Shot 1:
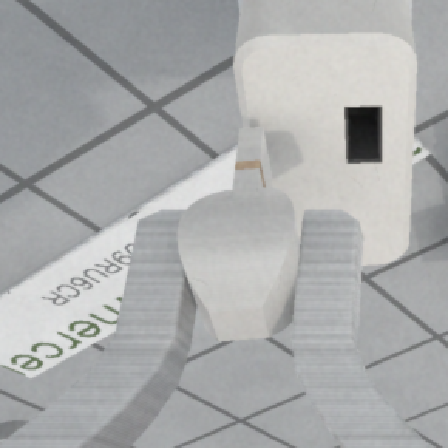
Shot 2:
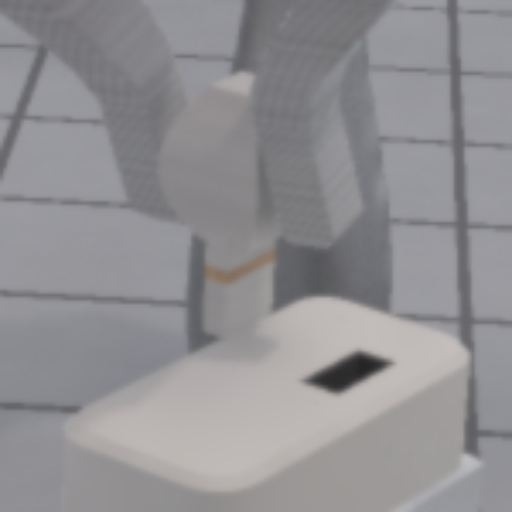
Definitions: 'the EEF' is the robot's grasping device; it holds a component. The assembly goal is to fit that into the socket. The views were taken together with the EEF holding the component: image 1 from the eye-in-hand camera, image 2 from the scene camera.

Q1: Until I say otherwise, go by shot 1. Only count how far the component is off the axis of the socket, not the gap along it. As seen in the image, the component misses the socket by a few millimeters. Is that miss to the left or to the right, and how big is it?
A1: To the left, 17 mm
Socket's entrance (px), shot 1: (363, 135)
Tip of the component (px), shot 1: (256, 149)
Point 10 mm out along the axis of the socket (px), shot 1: (366, 180)
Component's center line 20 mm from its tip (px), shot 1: (246, 250)
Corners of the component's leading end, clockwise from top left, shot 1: (240, 127), (262, 126), (271, 170), (250, 172)
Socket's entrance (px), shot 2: (348, 371)
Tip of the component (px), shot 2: (237, 323)
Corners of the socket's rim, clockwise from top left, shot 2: (304, 381), (359, 351), (391, 362), (337, 392)
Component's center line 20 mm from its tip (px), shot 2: (243, 175)
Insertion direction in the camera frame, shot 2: [-0.06, 0.92, 0.38]
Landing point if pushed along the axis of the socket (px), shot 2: (236, 335)
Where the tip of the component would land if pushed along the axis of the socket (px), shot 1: (257, 142)
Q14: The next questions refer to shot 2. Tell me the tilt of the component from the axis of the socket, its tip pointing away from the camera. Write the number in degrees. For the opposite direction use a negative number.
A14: 0
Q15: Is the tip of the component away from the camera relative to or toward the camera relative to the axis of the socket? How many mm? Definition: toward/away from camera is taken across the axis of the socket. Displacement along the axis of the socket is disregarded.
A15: 9 mm away
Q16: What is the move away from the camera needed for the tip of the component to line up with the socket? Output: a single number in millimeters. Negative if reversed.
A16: -9
